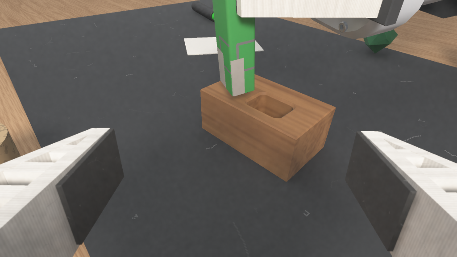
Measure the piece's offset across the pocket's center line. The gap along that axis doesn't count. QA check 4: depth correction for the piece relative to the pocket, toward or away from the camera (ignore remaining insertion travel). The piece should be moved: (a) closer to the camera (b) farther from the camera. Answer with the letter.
a
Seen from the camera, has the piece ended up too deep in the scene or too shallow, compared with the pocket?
Too deep
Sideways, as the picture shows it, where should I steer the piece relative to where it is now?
Further right
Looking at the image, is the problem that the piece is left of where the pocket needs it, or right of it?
It's left of it.
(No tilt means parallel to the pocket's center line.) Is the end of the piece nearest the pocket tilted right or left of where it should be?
right
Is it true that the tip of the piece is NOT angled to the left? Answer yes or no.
yes
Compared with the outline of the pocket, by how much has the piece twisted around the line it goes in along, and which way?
Clockwise, 24°.
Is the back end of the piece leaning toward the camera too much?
Yes
